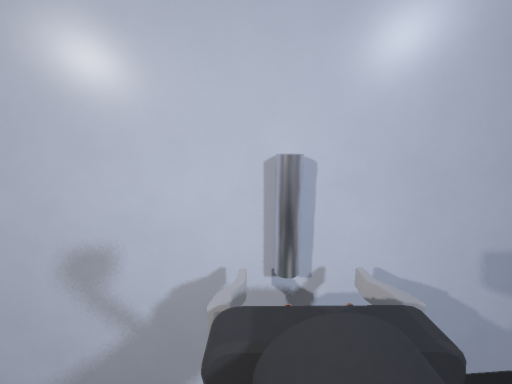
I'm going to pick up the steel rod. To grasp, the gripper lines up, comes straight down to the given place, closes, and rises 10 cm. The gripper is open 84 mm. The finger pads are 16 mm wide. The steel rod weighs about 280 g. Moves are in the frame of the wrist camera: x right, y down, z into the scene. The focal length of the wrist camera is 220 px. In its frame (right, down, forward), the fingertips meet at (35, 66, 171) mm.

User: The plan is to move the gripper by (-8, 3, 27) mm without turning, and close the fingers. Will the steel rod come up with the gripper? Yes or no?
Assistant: Yes
